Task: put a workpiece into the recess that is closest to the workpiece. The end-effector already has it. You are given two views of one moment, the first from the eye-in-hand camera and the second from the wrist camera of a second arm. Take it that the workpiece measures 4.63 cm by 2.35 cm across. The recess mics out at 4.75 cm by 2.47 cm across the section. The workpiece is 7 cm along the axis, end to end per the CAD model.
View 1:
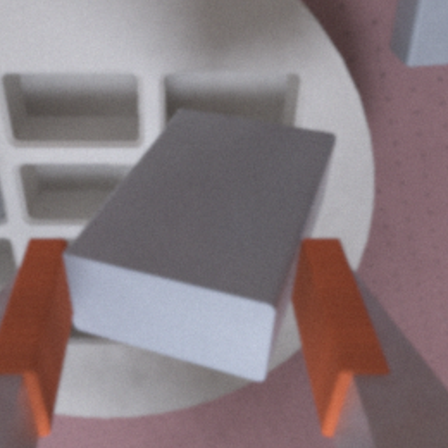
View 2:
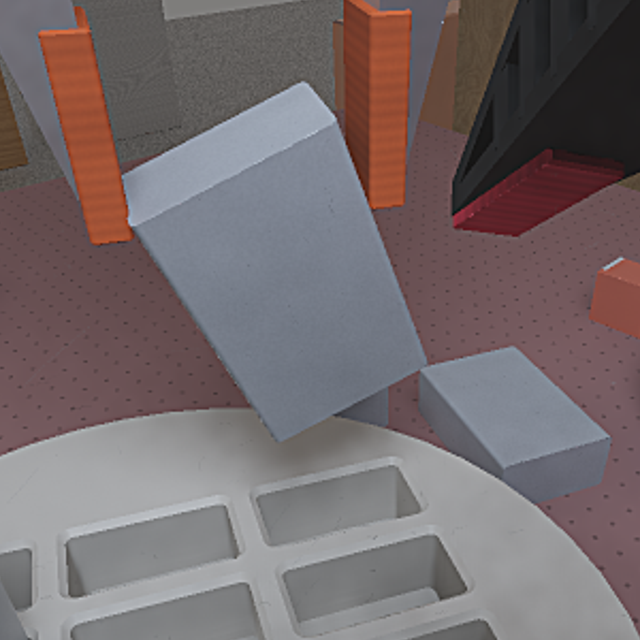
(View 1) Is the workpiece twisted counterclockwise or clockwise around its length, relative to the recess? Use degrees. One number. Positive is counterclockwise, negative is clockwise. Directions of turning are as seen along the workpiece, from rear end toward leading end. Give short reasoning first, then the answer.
Across its leading end, its midline runs from [178, 144] to [329, 171]
Matched to the recess, that would run from [178, 144] to [329, 171]
So it's rolled about 0°
Answer: 0
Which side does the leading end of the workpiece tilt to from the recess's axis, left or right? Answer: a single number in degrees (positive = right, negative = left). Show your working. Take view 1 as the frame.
Leading end at [251, 157]
50 mm back along its center line: [194, 261]
If it were straight, that would be at [273, 254]
The difference has a component of 78.9 px left
At about 4.34 px/mm, that's 78.9 / 4.34 = 18.2 mm
Its rear end leans asin(18.2 / 50) = 21° that way, so its leading end points right
Answer: 21
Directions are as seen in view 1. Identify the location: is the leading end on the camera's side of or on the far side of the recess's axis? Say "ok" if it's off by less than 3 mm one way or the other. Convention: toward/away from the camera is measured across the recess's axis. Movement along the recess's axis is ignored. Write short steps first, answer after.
View 1: leading end at [251, 157], recess at [231, 110]
View 2: leading end at [339, 378], recess at [338, 499]
Let g be the gap along the axis, d the offset away from view 1's camera, and s the offset to the right in view 1
s ≈ 3.2 mm
In view 1 it looks 14.1 mm out along the axis: 0.37 g + 0.93 d - 0.02 s = 14.1
In view 2 it looks 33.3 mm out along the axis: 0.74 g - 0.58 d + 0.34 s = 33.3
Solving: g = 42.3 mm, d = -1.6 mm
Answer: ok
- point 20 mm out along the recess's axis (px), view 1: [235, 133]
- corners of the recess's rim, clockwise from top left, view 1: [164, 75], [302, 75], [293, 143], [165, 143]
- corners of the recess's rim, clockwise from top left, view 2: [253, 491], [396, 459], [424, 507], [272, 544]
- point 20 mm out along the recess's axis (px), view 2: [335, 448]
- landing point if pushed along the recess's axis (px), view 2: [344, 492]
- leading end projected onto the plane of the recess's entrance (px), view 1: [239, 104]
